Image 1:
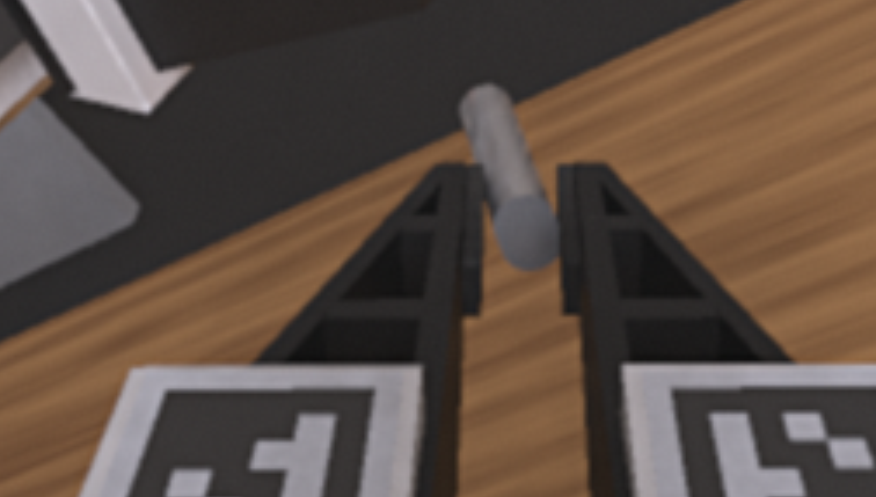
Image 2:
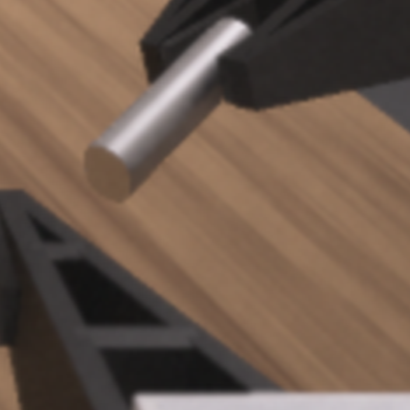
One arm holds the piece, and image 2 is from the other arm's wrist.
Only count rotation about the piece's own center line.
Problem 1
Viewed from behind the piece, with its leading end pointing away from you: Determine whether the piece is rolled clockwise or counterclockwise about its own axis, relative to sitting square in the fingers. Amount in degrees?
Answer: Counterclockwise, 18°
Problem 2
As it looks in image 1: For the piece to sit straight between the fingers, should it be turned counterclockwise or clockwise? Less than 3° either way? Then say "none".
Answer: Clockwise
